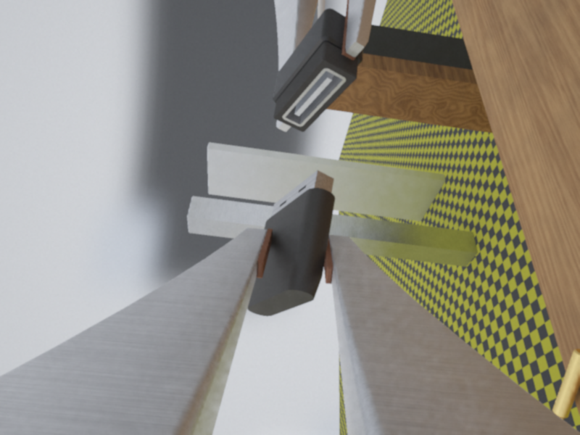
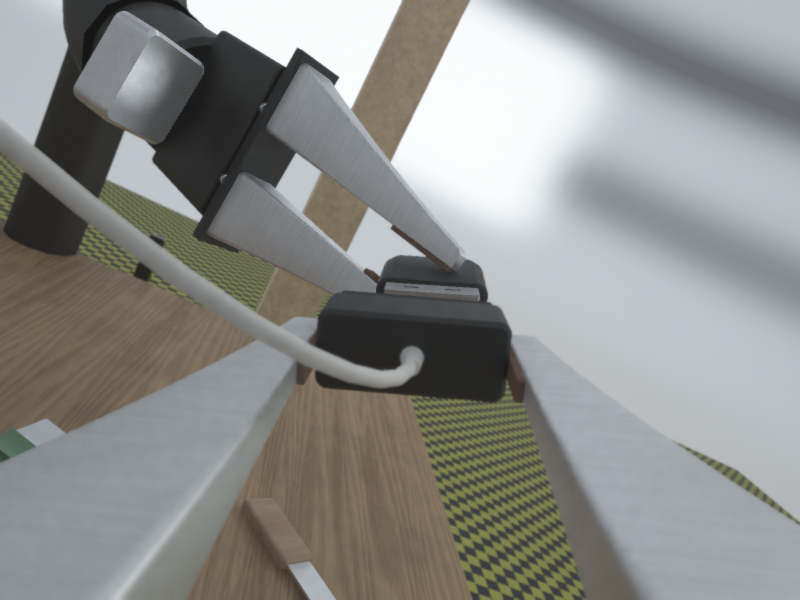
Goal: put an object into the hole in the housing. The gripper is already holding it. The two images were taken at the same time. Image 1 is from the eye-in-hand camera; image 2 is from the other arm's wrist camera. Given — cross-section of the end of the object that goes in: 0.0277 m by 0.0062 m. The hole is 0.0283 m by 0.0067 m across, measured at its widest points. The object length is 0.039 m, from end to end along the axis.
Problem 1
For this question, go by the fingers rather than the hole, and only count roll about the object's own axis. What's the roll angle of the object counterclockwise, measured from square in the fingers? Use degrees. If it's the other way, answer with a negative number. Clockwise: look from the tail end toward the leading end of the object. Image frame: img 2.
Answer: -29

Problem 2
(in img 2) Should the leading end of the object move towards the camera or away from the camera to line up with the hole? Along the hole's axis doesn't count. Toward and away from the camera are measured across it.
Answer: Towards

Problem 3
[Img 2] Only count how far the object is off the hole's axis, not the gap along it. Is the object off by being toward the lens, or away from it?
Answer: Away from the lens, 3 mm.

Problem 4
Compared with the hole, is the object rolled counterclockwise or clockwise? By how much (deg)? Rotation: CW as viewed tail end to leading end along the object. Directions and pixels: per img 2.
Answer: 1 degree clockwise

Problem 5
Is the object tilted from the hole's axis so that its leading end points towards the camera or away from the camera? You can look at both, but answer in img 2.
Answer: Away

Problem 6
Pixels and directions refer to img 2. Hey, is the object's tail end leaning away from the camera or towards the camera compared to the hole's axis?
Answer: Towards
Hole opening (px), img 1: (312, 99)
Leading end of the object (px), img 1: (302, 191)
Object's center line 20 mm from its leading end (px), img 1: (290, 245)
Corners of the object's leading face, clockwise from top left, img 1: (274, 203), (317, 169), (334, 178), (289, 210)
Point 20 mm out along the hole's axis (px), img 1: (306, 144)
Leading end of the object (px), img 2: (431, 301)
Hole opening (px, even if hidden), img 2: (414, 324)
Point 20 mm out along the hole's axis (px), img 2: (416, 303)
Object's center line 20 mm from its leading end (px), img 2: (432, 283)
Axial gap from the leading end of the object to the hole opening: 35 mm
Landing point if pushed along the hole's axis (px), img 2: (431, 337)
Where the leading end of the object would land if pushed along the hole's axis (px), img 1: (312, 109)
